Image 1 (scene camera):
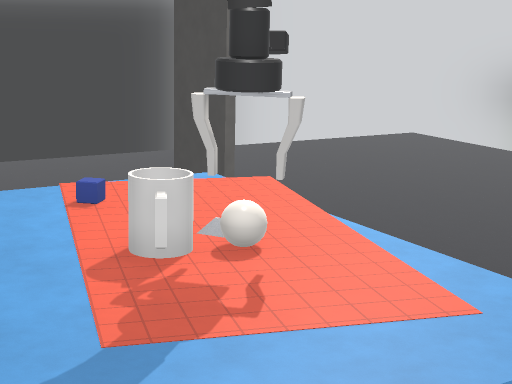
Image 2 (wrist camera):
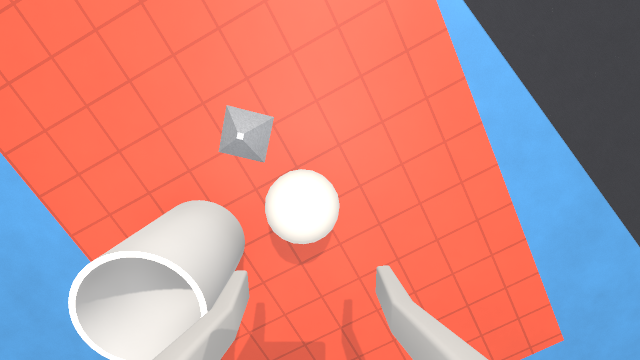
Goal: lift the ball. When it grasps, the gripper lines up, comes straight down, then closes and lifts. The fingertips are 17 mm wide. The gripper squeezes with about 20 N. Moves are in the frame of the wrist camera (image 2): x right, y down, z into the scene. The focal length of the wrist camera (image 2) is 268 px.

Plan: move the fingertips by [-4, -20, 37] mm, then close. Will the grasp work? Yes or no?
No
